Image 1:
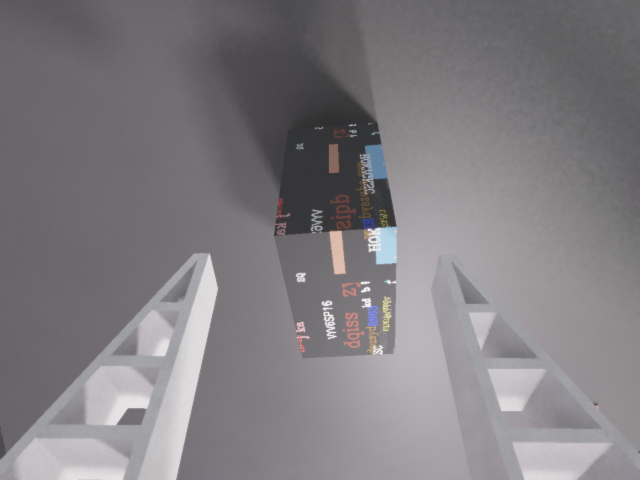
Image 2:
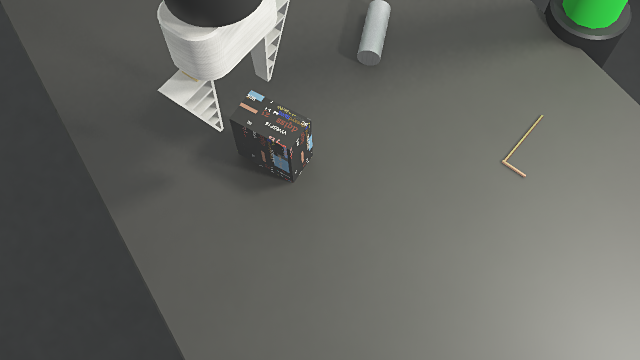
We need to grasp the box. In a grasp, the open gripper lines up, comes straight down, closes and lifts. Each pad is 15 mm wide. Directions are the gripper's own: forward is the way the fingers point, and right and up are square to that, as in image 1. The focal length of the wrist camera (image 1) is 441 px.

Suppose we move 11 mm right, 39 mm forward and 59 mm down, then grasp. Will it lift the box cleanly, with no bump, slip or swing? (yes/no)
yes

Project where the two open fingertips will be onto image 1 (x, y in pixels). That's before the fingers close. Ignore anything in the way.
(275, 301) and (419, 302)

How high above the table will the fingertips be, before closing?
41 mm

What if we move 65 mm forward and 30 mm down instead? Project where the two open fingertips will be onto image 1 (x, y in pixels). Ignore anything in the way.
(252, 213) and (396, 213)

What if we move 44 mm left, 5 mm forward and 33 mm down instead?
(106, 325) and (289, 326)
